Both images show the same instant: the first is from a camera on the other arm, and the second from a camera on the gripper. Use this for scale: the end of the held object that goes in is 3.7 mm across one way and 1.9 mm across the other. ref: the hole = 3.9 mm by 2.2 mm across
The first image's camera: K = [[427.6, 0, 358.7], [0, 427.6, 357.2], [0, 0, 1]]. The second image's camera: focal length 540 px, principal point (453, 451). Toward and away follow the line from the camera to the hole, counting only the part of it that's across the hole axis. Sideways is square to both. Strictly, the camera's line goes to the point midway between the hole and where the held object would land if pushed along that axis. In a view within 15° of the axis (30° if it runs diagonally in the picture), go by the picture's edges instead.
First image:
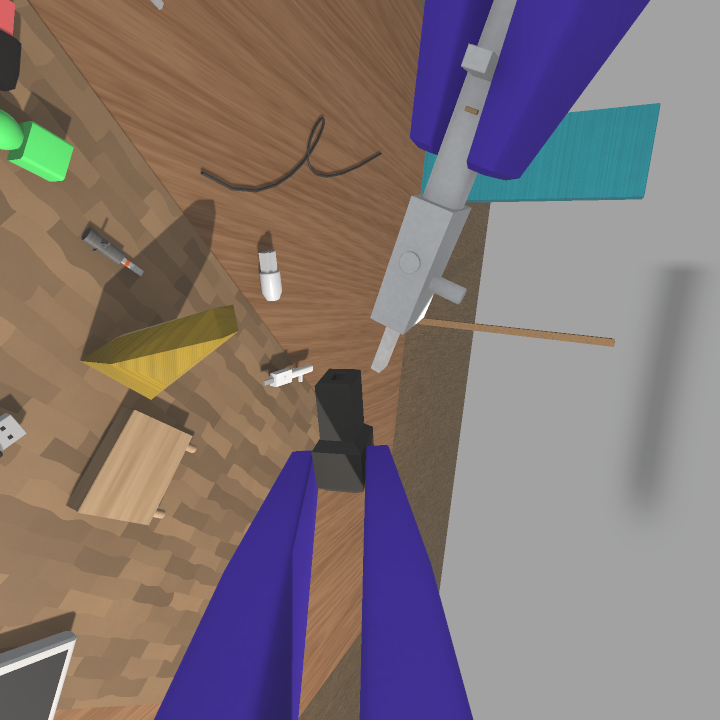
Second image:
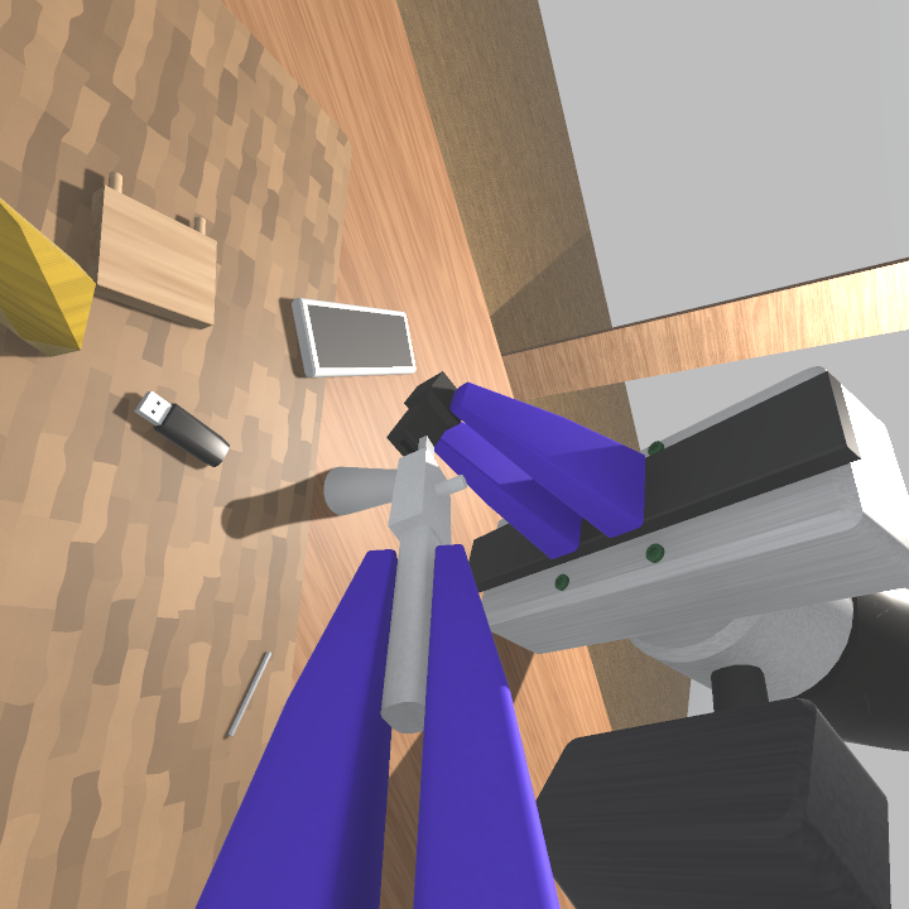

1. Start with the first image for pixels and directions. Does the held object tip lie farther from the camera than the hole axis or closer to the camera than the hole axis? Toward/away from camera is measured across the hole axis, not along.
Closer
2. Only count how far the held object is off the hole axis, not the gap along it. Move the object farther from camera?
Yes
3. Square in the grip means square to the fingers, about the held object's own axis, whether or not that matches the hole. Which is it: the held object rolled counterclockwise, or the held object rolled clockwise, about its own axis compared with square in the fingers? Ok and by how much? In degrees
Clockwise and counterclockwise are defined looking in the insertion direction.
Counterclockwise, 21°
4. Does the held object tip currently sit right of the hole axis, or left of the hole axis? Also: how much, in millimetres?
Right, 8 mm
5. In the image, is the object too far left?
No
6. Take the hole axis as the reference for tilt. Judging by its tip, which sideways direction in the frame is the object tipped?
Left
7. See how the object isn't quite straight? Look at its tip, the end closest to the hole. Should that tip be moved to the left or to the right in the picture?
Right
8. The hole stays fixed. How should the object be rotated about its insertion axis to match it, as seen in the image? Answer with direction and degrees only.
counterclockwise 14 degrees
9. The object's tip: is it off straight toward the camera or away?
Away, by 14°.
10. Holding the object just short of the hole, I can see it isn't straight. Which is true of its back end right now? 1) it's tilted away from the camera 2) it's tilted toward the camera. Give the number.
2
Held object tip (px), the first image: (378, 367)
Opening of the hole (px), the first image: (338, 376)
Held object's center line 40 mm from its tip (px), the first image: (466, 142)
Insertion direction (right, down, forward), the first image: [0.06, 0.95, 0.31]
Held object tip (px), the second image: (426, 442)
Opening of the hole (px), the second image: (406, 447)
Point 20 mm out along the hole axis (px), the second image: (364, 505)
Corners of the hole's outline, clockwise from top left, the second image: (398, 442), (404, 439), (415, 452), (409, 454)
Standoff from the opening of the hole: 2 mm
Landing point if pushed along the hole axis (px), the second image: (430, 437)
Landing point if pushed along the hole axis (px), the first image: (379, 377)
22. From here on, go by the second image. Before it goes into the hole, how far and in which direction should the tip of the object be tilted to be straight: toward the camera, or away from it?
19° toward the camera
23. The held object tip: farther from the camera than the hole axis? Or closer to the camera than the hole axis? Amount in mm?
Closer, 8 mm
